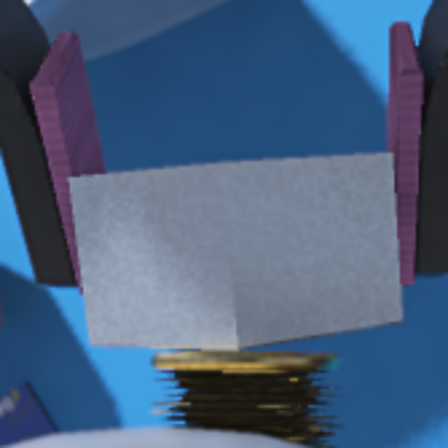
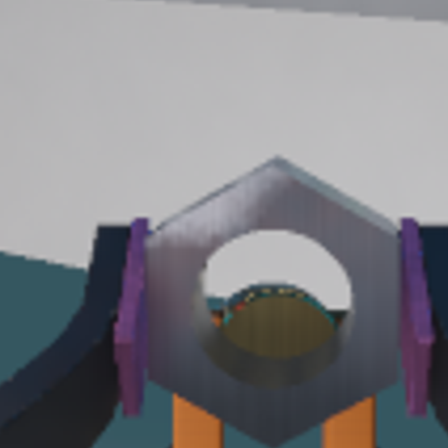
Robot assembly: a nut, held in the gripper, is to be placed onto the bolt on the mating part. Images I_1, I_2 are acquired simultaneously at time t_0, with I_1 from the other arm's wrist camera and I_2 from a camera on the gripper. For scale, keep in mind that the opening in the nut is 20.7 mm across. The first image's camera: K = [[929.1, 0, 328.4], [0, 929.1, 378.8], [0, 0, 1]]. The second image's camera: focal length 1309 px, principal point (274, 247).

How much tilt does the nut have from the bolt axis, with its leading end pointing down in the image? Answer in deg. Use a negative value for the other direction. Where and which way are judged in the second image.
-11
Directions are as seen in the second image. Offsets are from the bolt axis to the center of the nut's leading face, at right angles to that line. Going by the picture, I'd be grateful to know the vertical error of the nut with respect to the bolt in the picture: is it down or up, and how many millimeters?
Up, 10.3 mm
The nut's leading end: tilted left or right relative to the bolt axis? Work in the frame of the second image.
Right
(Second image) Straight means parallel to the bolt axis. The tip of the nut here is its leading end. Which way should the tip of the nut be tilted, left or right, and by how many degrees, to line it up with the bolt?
Left, 4 degrees
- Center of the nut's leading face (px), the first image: (252, 322)
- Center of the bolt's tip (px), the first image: (246, 353)
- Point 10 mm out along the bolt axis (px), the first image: (246, 254)
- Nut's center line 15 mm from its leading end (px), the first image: (240, 185)
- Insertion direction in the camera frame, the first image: [0.00, 1.00, 0.01]
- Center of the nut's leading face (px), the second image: (278, 286)
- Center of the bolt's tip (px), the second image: (279, 358)
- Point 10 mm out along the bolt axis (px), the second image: (281, 361)
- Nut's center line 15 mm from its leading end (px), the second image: (273, 307)
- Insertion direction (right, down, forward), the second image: [-0.03, 0.04, 1.00]
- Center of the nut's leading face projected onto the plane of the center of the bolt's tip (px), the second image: (277, 286)
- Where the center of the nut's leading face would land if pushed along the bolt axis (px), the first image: (252, 354)
